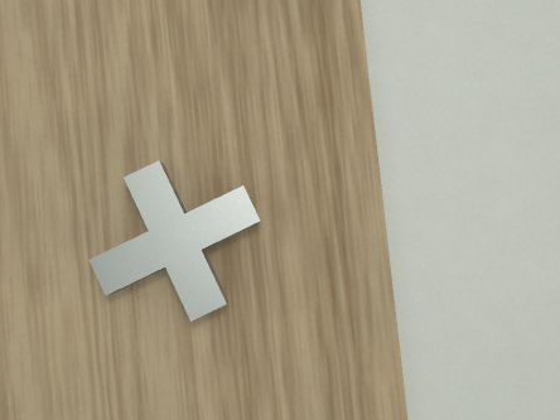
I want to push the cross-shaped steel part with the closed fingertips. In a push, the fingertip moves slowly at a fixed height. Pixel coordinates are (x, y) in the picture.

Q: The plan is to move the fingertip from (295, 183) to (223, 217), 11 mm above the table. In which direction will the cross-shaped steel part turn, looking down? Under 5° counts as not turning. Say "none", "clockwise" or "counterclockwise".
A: none
